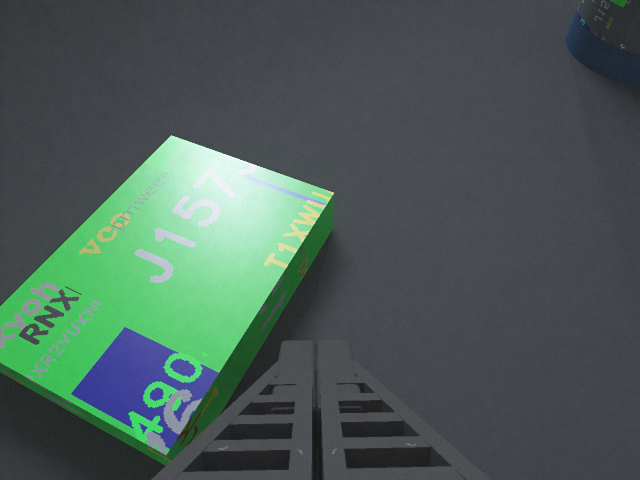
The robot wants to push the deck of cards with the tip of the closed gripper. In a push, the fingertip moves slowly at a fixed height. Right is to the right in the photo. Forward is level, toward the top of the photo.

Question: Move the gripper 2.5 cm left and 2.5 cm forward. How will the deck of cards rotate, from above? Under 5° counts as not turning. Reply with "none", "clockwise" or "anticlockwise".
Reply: anticlockwise

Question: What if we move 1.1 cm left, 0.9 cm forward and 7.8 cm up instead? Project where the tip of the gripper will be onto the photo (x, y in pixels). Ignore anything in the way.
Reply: [250, 131]

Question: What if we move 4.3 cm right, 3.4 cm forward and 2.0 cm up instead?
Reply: [464, 230]
